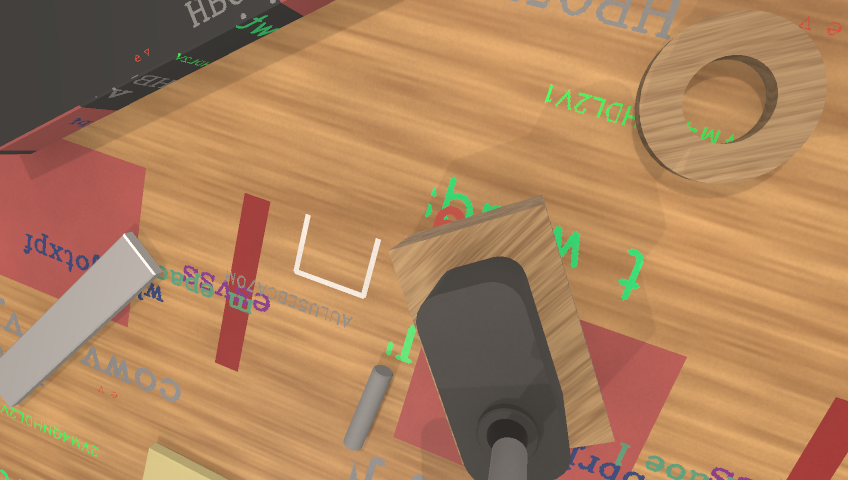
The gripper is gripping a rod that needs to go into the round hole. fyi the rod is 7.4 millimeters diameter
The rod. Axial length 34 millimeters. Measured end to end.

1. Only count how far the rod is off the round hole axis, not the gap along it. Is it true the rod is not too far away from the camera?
No
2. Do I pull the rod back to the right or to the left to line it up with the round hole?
left
